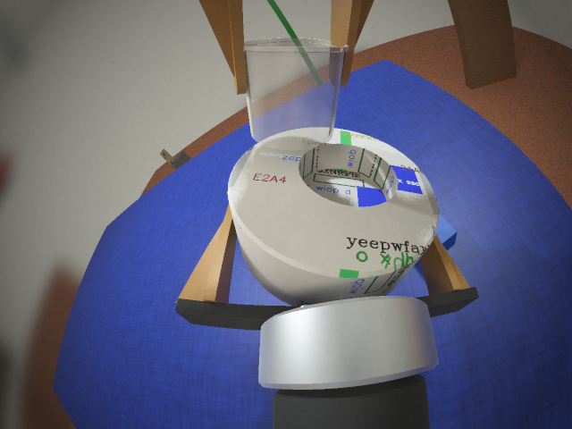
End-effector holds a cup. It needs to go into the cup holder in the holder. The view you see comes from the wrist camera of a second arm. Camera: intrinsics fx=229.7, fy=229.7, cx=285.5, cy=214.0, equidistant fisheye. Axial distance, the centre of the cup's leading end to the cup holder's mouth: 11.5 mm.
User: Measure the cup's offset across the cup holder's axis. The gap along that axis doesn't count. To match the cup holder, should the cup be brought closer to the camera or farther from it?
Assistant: Closer
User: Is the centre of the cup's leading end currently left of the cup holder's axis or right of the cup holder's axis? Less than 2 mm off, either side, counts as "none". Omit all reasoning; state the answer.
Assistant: left
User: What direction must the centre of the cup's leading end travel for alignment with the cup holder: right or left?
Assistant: right
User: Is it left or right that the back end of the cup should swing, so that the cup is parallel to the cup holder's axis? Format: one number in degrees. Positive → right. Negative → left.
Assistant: 0
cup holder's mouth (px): (349,169)
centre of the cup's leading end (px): (292,129)
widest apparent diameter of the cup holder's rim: 101 px
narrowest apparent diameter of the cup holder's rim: 59 px
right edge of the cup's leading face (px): (332,133)
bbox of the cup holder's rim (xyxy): [298, 143, 397, 206]
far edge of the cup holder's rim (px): (347,144)
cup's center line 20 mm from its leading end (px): (292,91)
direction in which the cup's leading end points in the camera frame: [0.01, 0.67, 0.74]
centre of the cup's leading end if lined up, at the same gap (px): (353,149)
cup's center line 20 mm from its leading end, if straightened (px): (292,91)
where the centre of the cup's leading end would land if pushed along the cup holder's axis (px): (291,148)
